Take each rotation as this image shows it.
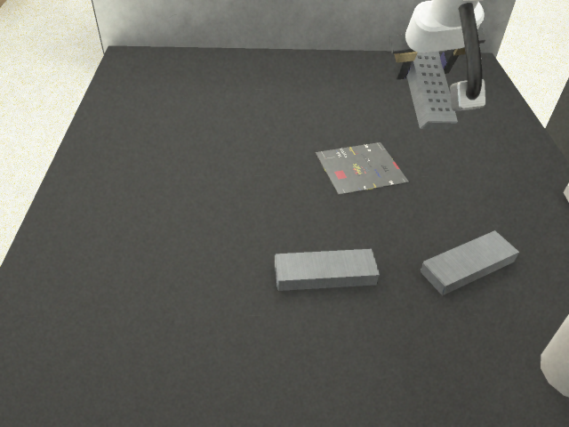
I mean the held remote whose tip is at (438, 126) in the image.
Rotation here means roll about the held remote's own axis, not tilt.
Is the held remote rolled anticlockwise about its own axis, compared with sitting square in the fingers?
No
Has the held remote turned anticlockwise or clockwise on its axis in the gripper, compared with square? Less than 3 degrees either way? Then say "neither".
Clockwise
